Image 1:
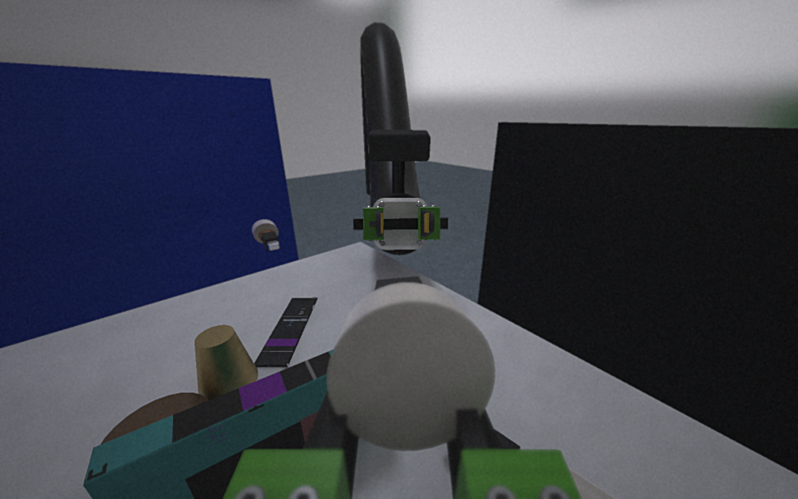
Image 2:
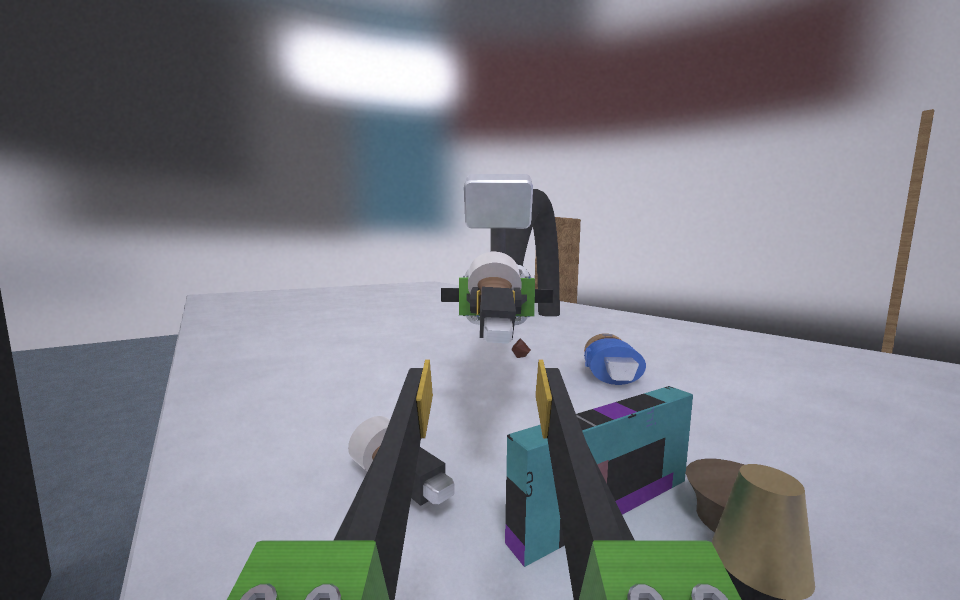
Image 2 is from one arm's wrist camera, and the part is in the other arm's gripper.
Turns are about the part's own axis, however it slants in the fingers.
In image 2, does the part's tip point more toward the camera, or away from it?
Toward
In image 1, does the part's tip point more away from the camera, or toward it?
Away
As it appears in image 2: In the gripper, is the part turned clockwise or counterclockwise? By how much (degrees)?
5° clockwise
